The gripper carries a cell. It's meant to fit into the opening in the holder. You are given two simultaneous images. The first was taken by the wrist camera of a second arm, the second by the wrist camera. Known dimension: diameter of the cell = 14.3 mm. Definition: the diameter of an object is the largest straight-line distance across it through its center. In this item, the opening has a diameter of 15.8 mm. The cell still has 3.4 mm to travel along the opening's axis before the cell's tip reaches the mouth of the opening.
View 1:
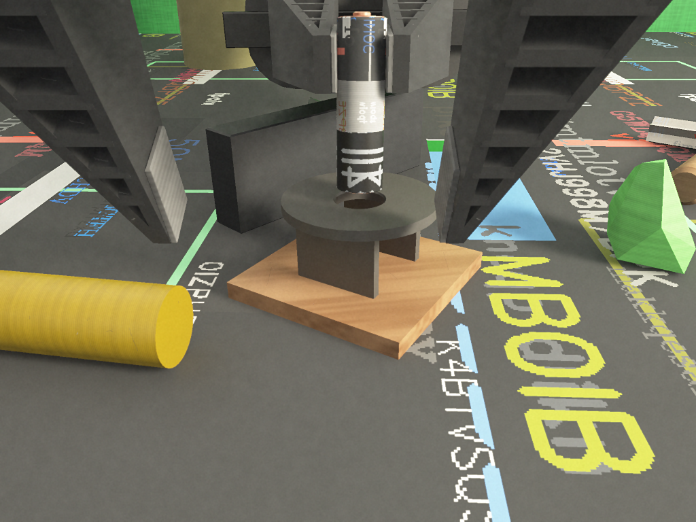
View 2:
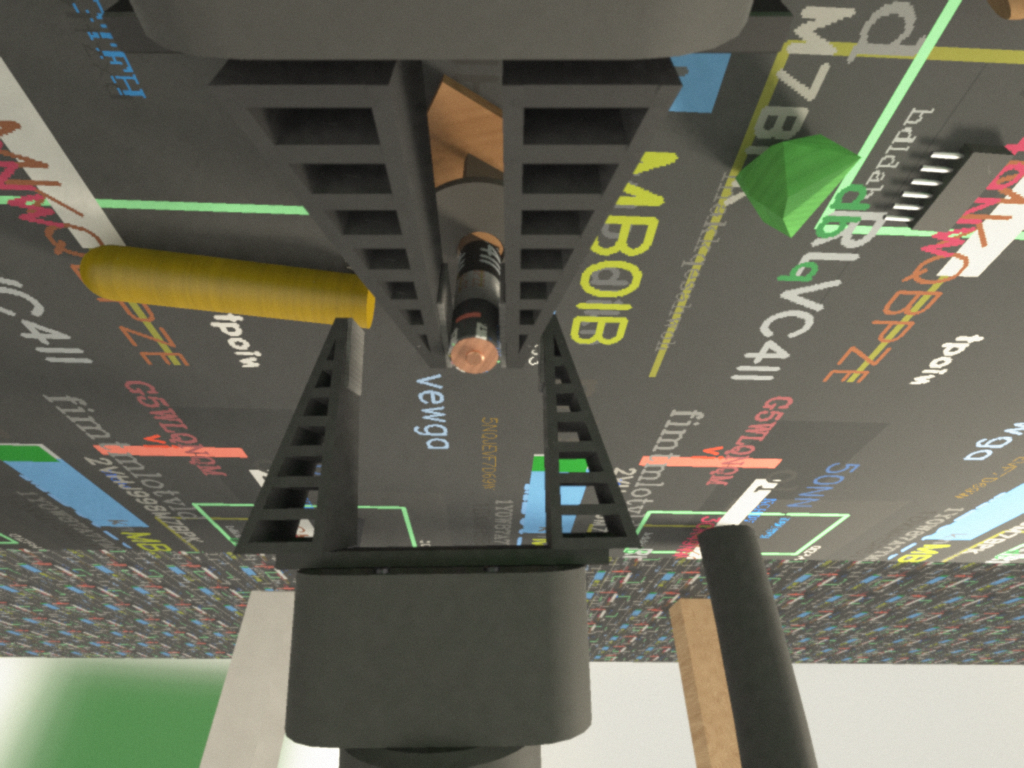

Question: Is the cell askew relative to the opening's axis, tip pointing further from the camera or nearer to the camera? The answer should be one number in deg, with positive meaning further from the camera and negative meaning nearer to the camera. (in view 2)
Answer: 8
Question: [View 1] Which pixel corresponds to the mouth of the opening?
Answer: [359, 198]
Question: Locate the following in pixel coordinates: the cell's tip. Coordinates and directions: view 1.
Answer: [359, 188]
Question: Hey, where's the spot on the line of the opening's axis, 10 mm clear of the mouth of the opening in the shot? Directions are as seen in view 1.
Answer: [359, 168]
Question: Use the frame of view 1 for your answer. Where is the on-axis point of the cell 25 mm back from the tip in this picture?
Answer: [360, 107]
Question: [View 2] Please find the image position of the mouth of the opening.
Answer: [480, 252]
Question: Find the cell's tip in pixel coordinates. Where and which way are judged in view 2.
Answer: [480, 258]
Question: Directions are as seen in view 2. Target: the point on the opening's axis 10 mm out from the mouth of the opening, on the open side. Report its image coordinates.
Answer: [479, 271]
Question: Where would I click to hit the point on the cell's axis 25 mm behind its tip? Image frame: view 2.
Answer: [477, 302]
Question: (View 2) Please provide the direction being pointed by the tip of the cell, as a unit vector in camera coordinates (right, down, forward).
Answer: [-0.01, -0.70, 0.71]
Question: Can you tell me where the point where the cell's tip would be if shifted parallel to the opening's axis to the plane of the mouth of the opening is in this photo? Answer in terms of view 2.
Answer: [480, 252]
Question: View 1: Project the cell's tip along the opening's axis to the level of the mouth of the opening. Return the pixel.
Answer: [359, 198]
